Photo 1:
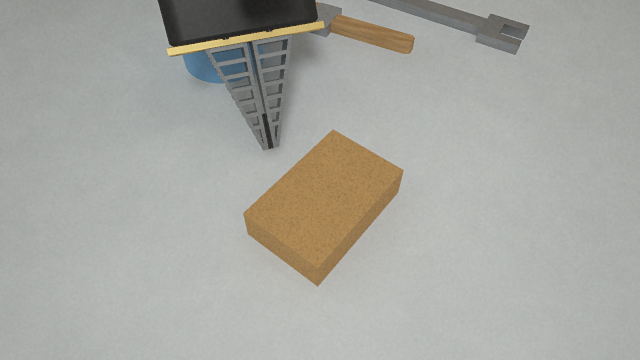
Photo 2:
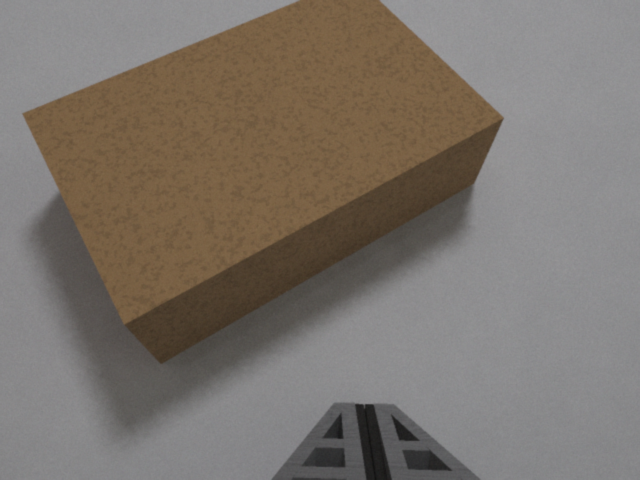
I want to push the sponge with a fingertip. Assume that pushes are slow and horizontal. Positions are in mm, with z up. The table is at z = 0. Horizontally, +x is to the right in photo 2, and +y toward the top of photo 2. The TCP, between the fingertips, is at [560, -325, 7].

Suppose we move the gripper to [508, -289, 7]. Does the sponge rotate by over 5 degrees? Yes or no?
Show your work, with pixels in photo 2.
The push goes from [363, 426] to [155, 280].
In photo 2, it goes mostly left.
The center of mass is at [267, 151]. Projected to the push's height, it's at [269, 167].
The push's line passes below the center of mass.
Pushing left, below the center of mass, turns it clockwise.
Answer: Yes
